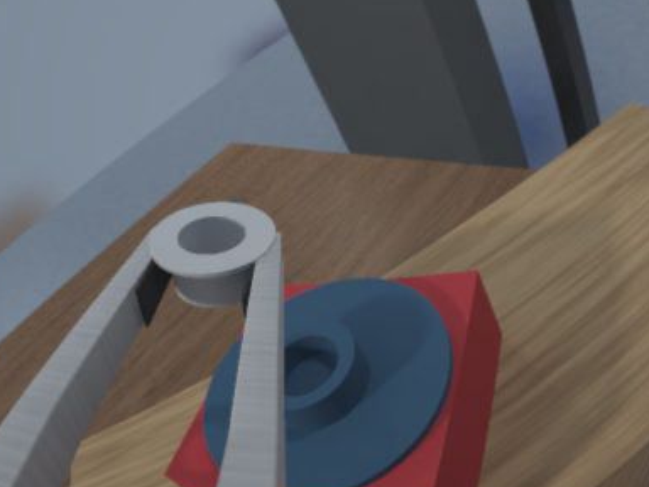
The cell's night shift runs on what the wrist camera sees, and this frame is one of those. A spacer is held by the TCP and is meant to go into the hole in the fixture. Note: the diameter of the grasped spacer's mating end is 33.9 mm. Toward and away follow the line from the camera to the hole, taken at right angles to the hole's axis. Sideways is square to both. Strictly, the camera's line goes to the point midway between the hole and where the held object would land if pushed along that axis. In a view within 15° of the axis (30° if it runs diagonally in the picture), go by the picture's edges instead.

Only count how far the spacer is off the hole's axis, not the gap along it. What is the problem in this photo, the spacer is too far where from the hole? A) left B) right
A
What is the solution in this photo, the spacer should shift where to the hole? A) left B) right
B
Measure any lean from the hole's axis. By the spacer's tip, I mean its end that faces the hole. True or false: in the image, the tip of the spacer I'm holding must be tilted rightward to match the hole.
True
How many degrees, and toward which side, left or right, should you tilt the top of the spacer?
21 degrees, left
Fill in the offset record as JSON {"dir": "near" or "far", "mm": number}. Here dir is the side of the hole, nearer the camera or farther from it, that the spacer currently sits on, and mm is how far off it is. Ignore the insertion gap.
{"dir": "near", "mm": 2.4}
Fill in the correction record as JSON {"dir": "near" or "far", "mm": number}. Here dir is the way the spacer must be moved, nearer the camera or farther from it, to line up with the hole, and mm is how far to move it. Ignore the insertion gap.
{"dir": "far", "mm": 2.4}
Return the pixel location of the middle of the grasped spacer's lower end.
(219, 278)
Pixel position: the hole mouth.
(301, 362)
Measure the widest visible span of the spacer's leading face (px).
89 px
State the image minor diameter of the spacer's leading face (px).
55 px
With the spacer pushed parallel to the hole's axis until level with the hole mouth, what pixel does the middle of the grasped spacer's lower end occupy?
(294, 372)
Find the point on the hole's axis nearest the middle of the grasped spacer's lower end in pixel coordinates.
(228, 267)
